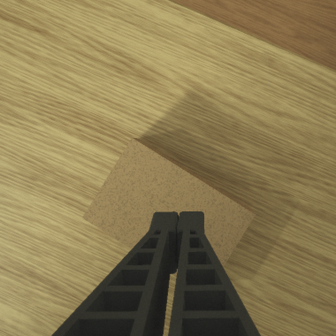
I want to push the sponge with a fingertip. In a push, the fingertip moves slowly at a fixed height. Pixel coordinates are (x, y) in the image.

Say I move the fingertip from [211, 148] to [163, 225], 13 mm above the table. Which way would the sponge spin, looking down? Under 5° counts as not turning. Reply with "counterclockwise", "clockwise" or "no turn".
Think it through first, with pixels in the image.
In the image, it goes mostly down.
The center of mass is at [170, 212].
The push's line passes through the center of mass.
Pushing down, through the center of mass, slides it with almost no turn.
Answer: no turn
